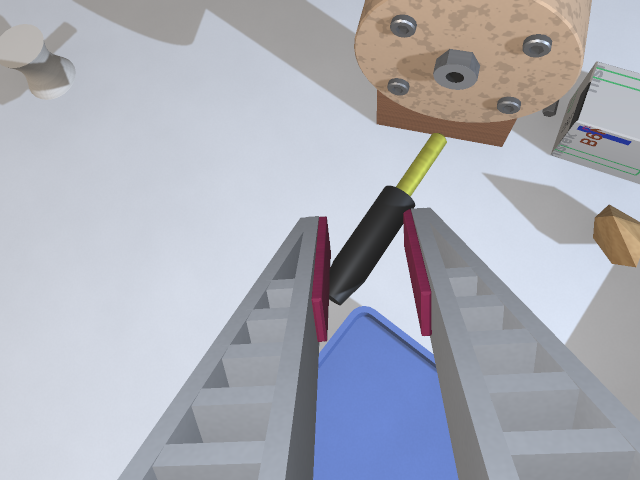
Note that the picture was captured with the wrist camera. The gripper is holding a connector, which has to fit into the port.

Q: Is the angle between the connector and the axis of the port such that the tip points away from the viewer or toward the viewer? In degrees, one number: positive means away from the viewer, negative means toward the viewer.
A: 4

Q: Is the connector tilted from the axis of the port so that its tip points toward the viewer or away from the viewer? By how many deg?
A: Away, 4 deg

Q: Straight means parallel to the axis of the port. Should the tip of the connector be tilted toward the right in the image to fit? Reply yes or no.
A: no

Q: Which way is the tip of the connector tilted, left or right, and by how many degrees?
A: Right, 19 degrees

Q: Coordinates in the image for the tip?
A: (440, 136)

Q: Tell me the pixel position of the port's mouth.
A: (454, 77)

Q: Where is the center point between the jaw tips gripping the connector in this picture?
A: (366, 231)

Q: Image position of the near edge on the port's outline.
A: (456, 72)

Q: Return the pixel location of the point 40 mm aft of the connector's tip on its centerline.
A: (345, 276)

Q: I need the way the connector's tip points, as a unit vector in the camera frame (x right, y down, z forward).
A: [0.57, -0.79, 0.24]

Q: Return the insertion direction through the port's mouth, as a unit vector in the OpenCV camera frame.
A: [0.25, -0.93, 0.26]

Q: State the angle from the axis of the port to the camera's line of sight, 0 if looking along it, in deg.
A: 56 deg

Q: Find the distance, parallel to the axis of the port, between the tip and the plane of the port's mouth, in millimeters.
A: 17 mm

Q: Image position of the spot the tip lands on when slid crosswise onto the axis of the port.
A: (441, 138)

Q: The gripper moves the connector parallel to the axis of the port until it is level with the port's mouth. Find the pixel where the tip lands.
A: (453, 76)
